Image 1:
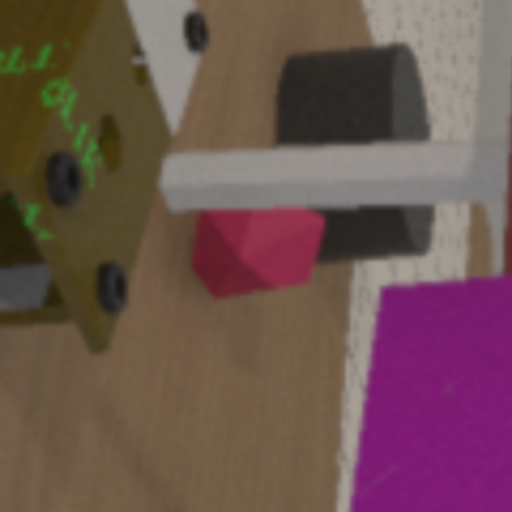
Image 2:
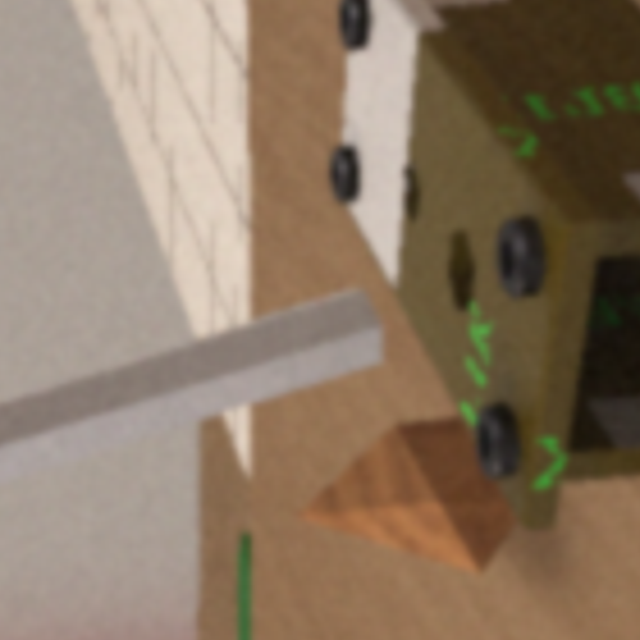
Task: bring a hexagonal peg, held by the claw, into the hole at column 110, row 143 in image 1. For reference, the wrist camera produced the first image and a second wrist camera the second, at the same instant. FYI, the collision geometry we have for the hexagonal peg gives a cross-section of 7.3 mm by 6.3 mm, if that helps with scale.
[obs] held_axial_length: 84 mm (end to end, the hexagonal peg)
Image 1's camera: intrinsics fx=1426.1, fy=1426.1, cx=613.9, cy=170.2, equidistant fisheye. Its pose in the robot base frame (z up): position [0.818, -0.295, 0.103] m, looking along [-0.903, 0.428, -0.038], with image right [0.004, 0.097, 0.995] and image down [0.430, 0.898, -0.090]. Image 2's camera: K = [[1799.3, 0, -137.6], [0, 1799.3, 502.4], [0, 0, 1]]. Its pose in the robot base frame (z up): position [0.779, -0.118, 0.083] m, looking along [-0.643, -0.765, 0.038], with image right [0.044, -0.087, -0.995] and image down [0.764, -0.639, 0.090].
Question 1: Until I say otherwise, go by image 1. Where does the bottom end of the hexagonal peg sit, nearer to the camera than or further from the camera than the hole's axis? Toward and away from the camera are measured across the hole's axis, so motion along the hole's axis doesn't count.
nearer
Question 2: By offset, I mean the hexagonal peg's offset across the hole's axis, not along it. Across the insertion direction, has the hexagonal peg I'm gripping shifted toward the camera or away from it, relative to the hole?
It has shifted toward the camera.
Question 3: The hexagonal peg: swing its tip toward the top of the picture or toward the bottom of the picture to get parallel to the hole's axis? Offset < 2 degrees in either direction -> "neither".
down
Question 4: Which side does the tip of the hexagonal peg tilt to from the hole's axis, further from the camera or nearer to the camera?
further
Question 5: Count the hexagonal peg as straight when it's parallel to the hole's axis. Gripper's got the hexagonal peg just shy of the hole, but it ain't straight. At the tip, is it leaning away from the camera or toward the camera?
Away
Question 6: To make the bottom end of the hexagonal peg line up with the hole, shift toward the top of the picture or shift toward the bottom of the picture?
up
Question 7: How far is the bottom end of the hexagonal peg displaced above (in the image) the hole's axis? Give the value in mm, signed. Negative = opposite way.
-5.4
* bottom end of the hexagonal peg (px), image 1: (175, 181)
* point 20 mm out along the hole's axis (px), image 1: (261, 127)
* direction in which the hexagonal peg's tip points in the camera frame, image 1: [-0.96, 0.03, 0.27]
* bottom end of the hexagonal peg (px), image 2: (365, 325)
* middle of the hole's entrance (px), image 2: (461, 271)
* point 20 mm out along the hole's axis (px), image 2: (235, 292)
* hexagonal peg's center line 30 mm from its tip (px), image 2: (33, 430)
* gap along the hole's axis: 10.6 mm
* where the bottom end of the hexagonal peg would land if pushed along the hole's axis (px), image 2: (490, 314)
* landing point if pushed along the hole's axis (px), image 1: (95, 189)
